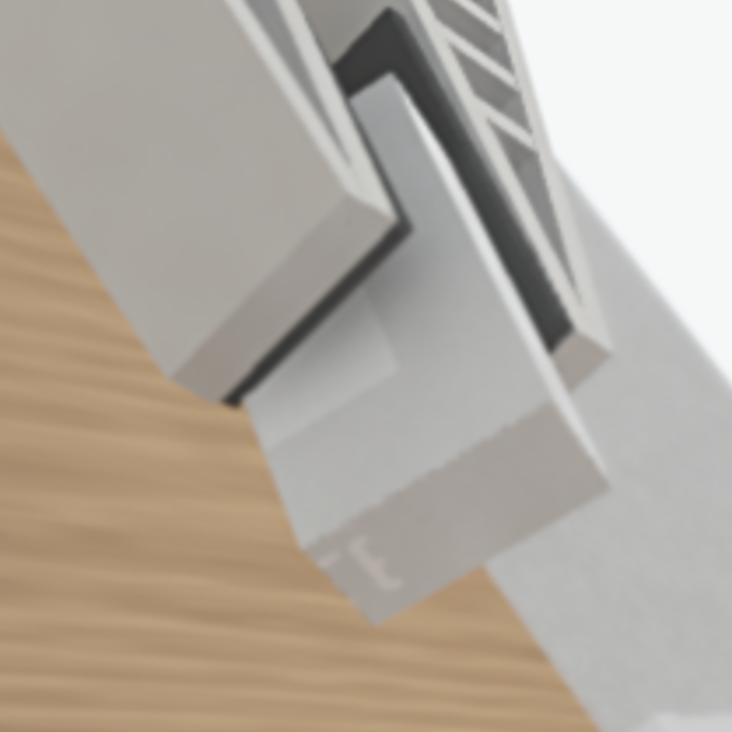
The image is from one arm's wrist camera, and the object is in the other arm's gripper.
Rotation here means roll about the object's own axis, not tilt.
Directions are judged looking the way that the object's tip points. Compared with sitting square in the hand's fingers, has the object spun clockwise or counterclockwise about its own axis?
Counterclockwise
